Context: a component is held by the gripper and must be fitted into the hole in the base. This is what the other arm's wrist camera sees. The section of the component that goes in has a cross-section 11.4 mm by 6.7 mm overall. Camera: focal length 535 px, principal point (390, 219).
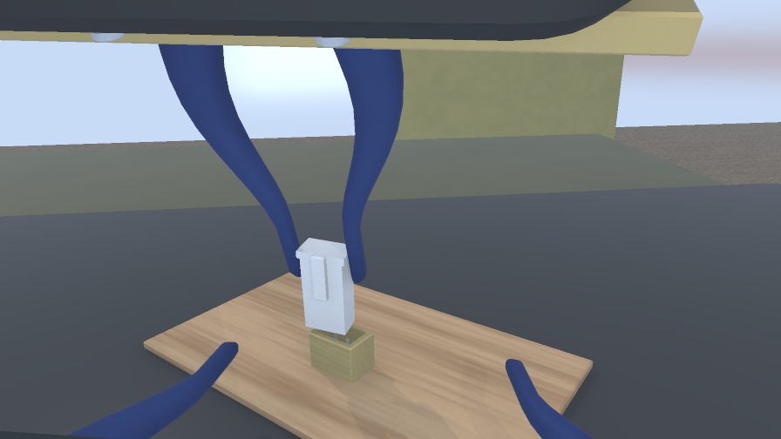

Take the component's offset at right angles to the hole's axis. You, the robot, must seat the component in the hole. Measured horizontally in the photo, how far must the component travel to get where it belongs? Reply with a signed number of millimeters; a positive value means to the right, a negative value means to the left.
+3 mm
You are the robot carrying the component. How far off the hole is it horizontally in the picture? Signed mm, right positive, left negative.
-3 mm
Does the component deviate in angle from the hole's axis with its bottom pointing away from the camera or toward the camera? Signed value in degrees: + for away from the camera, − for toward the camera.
+7.4
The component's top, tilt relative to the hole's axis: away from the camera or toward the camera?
Toward
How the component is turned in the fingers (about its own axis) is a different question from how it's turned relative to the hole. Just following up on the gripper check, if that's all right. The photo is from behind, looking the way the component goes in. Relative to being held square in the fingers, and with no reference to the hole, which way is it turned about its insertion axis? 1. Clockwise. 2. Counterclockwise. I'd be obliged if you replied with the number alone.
1
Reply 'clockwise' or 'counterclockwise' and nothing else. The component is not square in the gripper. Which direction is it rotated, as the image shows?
clockwise
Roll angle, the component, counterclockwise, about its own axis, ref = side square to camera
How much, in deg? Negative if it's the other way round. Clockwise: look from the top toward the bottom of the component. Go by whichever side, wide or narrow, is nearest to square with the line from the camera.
-26.9
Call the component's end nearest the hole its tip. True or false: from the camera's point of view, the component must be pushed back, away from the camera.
False
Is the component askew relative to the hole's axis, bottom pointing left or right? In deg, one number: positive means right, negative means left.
0.0
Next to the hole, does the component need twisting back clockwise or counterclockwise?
clockwise
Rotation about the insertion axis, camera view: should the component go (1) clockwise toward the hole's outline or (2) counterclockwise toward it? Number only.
1
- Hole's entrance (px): (341, 331)
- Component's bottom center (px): (330, 324)
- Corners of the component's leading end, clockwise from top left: (316, 313), (355, 321), (345, 336), (305, 327)
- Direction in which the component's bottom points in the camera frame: [0.00, 0.89, 0.45]
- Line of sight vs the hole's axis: 59.3°
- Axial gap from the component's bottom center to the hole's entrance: 1 mm
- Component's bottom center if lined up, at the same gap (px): (340, 328)
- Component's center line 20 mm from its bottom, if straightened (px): (326, 255)
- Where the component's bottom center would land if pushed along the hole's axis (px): (330, 327)
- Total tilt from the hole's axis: 7.4°
